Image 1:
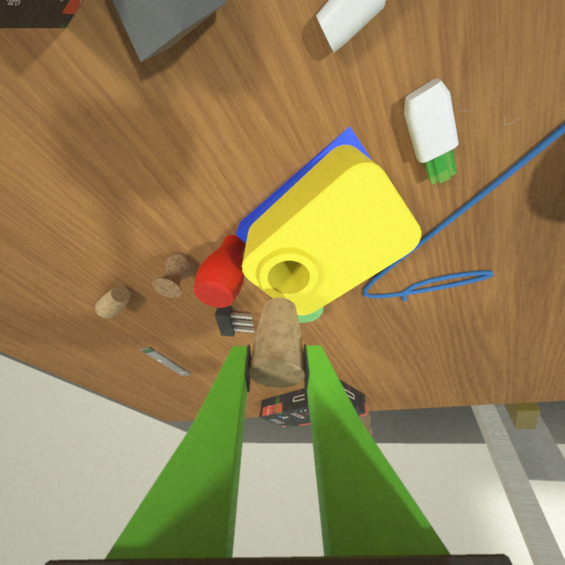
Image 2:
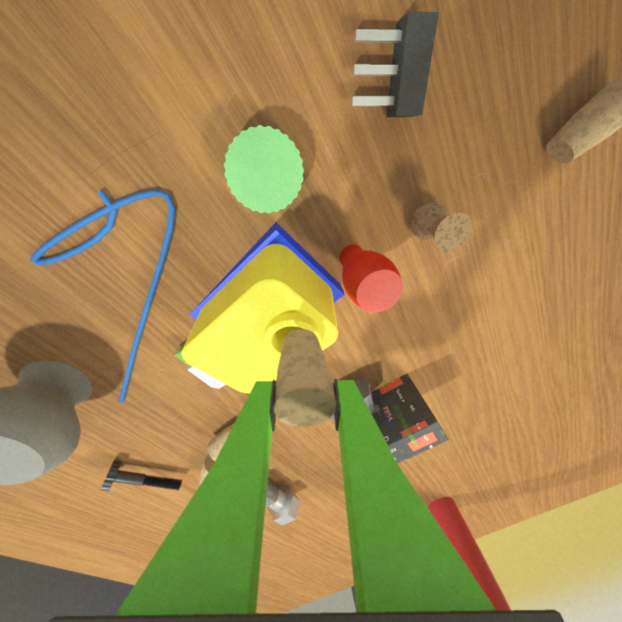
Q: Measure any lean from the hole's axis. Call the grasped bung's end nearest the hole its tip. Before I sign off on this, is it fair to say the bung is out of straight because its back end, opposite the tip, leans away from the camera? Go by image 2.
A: No
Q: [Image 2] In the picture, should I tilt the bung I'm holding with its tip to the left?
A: No
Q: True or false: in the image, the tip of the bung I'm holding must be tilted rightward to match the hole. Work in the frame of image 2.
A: True
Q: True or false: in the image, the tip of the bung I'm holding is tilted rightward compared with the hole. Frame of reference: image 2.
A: False
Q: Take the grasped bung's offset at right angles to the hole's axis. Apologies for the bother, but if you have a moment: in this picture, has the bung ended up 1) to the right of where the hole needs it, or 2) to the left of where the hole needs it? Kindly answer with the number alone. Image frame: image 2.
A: 1
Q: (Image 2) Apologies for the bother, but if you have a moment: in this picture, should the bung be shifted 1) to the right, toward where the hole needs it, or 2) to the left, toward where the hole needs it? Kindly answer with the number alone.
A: 2
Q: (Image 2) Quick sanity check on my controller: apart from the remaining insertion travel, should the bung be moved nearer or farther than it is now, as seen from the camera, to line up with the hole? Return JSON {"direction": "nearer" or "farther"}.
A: {"direction": "farther"}
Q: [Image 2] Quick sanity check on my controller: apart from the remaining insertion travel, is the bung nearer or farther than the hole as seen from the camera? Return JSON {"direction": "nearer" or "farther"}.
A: {"direction": "nearer"}
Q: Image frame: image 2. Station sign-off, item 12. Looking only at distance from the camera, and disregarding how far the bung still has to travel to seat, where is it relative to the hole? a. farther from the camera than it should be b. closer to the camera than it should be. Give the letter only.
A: b
